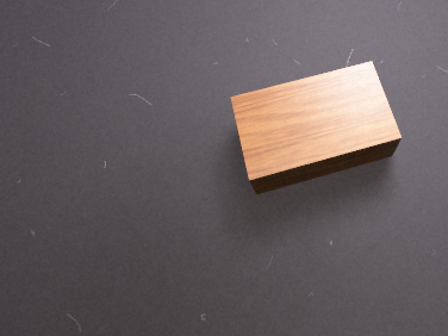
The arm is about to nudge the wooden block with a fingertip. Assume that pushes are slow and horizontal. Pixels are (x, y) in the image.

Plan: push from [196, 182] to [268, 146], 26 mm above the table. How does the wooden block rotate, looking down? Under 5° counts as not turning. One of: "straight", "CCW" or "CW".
straight

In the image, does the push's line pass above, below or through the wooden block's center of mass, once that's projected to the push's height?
Through it

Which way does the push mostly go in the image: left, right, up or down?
right
